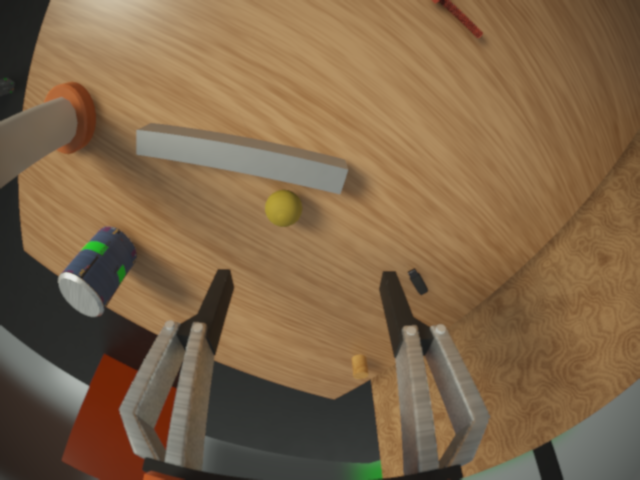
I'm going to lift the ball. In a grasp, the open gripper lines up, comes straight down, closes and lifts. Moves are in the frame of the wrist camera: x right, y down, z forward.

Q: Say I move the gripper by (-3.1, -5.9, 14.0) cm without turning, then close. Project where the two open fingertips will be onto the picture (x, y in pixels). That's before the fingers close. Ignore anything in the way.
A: (243, 206) and (323, 207)

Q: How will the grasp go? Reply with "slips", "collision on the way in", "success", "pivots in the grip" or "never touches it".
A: success
